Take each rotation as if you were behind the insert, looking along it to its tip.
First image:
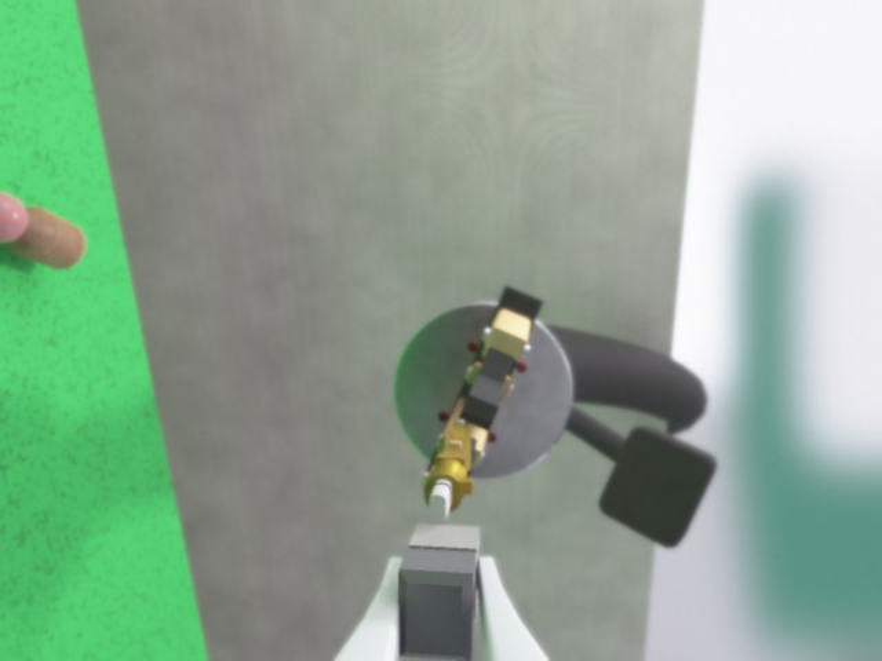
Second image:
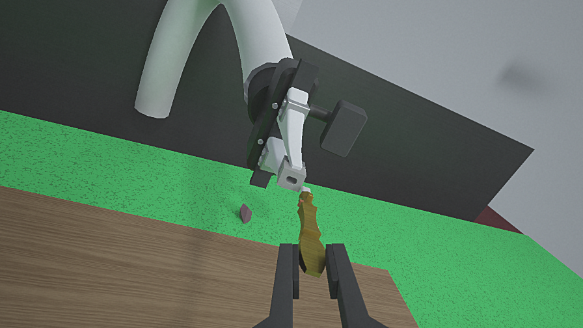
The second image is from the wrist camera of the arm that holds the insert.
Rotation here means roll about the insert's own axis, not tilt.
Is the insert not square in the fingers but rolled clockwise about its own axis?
yes
